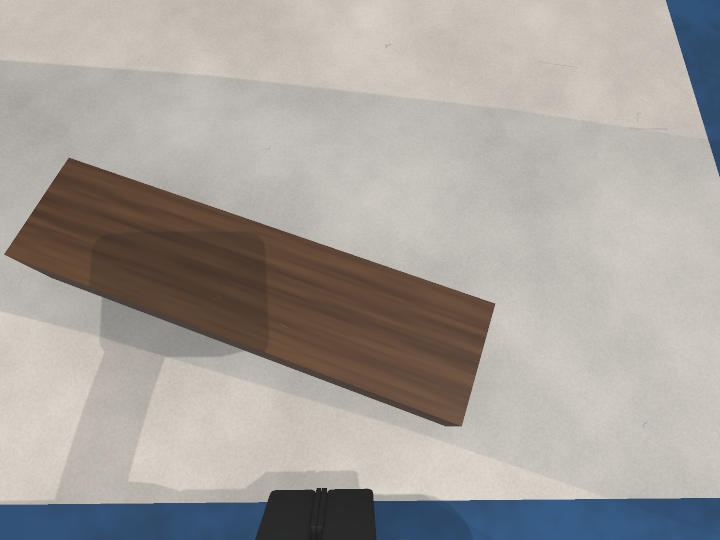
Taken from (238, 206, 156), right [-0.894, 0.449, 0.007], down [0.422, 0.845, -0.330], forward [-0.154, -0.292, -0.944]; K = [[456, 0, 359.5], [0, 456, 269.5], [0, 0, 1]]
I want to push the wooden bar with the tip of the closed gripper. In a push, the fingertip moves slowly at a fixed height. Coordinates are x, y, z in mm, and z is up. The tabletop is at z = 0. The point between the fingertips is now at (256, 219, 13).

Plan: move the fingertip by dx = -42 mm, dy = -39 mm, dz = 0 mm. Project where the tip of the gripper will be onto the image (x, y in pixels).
(387, 317)

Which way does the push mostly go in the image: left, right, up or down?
up

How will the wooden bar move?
It slides, and turns counterclockwise by about 20° (seen from above).

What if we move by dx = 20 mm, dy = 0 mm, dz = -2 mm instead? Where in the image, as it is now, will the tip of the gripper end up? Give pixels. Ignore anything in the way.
(258, 537)

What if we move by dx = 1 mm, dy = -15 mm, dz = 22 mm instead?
(283, 457)
